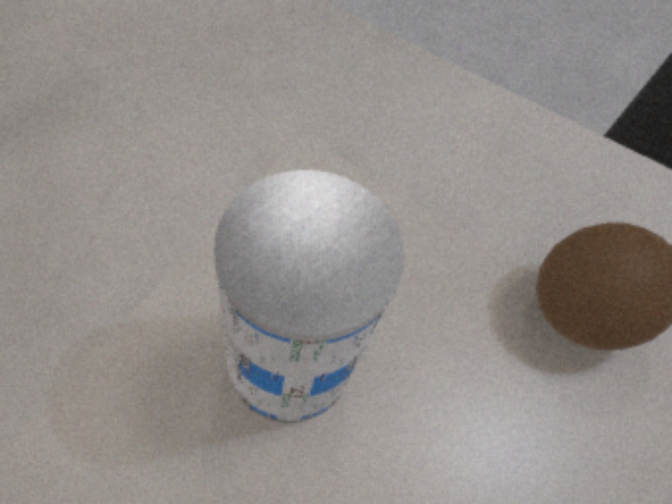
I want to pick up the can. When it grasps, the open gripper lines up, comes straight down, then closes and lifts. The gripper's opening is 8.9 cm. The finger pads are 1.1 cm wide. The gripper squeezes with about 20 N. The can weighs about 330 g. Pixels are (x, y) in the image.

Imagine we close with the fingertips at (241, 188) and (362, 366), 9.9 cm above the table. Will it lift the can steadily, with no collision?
Yes
